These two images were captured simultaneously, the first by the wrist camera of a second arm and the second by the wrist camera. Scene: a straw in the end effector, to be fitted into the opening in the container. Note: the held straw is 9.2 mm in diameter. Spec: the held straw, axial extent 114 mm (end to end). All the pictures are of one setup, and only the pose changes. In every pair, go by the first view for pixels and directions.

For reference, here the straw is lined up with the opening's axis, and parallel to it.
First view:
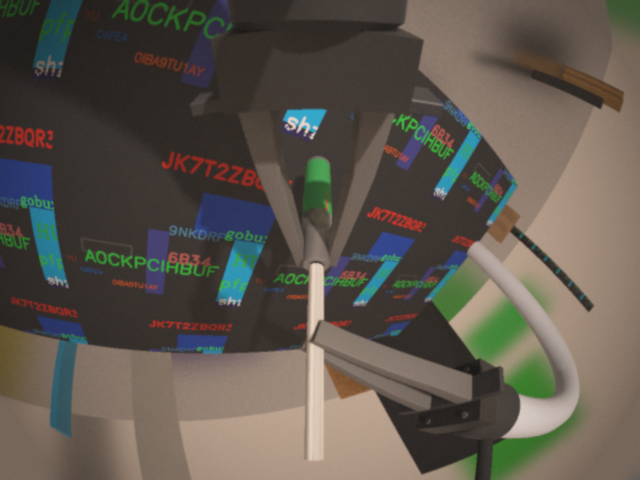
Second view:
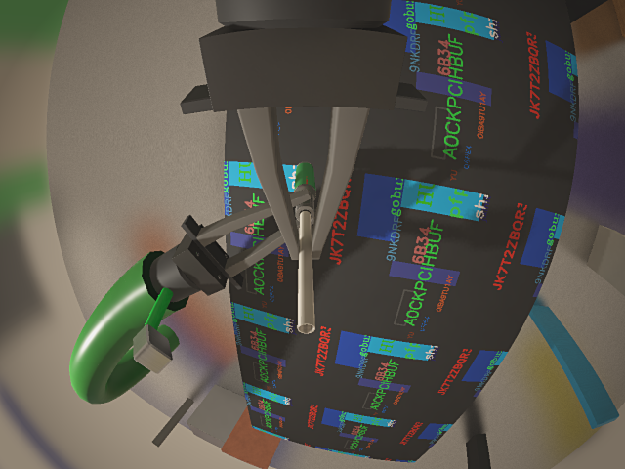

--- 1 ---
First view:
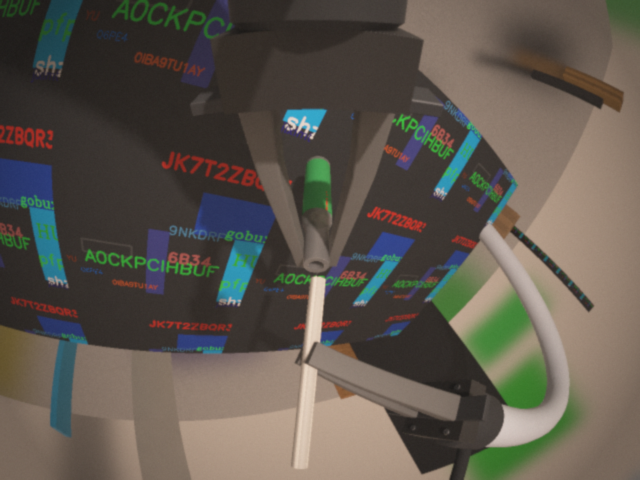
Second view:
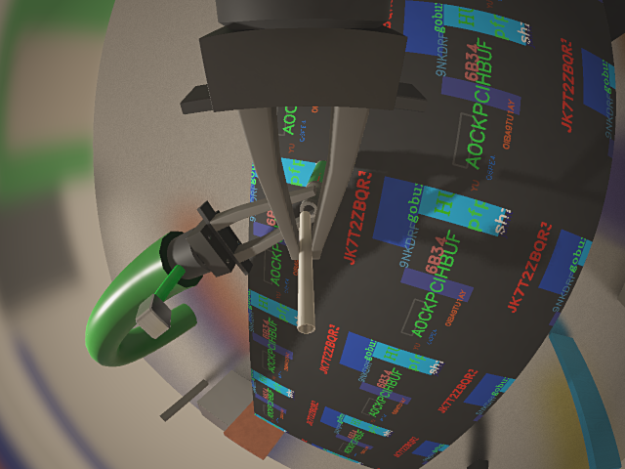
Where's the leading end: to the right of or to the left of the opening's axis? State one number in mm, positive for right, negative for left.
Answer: 1.3
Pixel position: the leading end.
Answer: (318, 279)
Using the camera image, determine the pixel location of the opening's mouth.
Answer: (316, 265)
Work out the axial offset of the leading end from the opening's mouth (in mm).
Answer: 11.0 mm

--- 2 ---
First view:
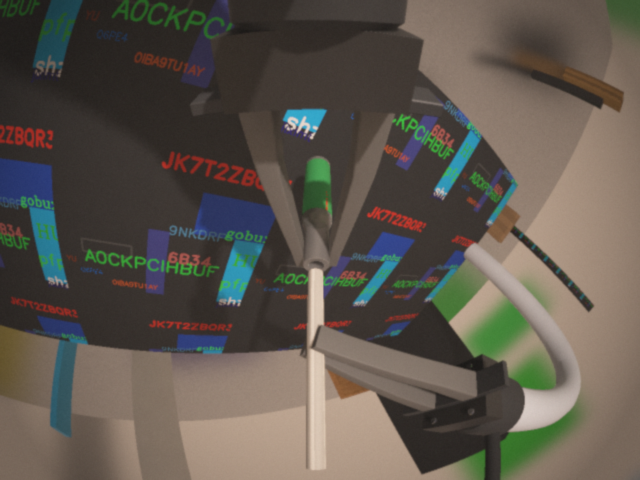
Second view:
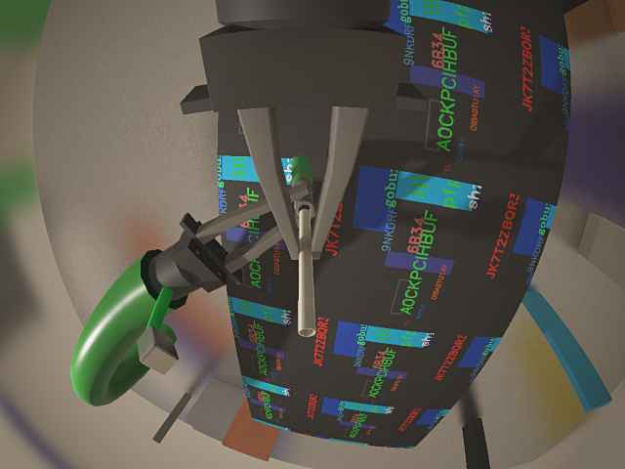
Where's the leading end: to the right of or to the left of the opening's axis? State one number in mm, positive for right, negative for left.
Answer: -0.4
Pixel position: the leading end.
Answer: (315, 272)
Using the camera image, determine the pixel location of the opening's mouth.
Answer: (316, 265)
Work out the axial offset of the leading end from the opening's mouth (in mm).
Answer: 5.6 mm

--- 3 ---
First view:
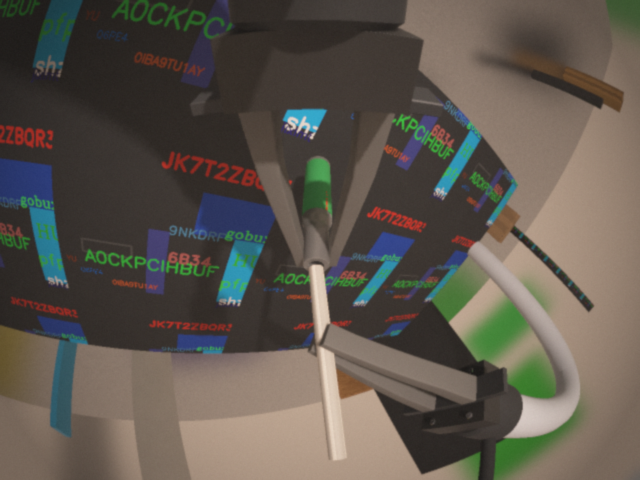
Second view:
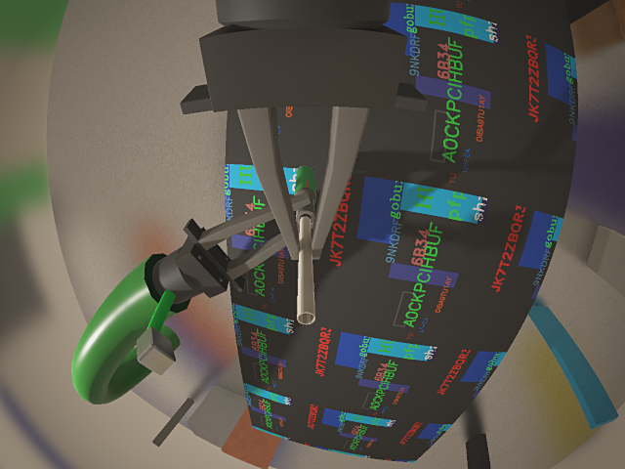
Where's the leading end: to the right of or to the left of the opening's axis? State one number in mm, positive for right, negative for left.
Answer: -0.2
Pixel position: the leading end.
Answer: (315, 268)
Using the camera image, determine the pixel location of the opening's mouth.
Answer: (316, 265)
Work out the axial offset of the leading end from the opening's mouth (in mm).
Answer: 2.6 mm

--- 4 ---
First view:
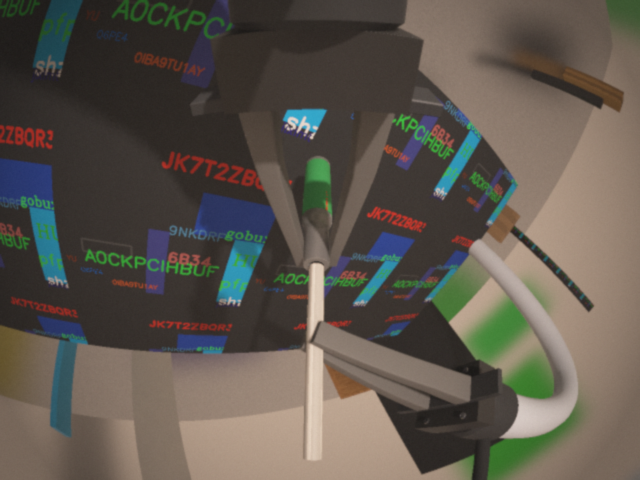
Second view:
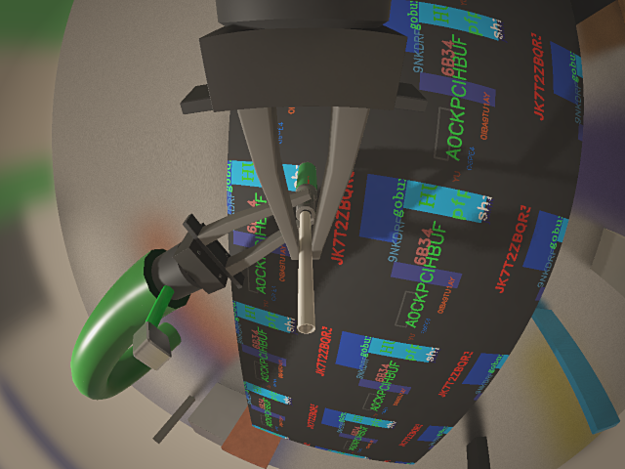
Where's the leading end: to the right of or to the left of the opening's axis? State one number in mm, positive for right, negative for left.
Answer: 0.2
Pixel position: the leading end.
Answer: (316, 267)
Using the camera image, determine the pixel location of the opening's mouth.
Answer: (316, 265)
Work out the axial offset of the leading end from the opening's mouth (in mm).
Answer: 1.4 mm

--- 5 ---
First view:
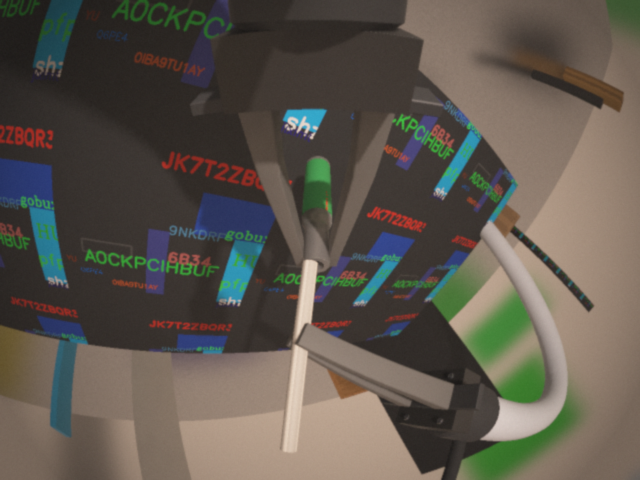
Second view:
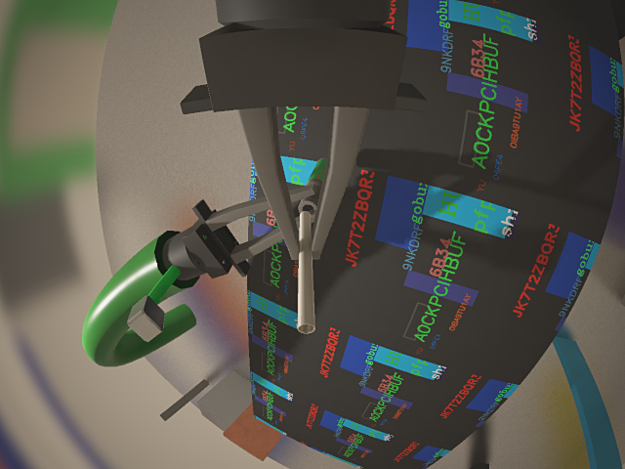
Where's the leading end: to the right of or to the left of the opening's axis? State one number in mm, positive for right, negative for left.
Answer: -3.9
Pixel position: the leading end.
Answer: (310, 263)
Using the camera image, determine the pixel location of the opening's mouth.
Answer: (316, 265)
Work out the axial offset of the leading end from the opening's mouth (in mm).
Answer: 1.1 mm
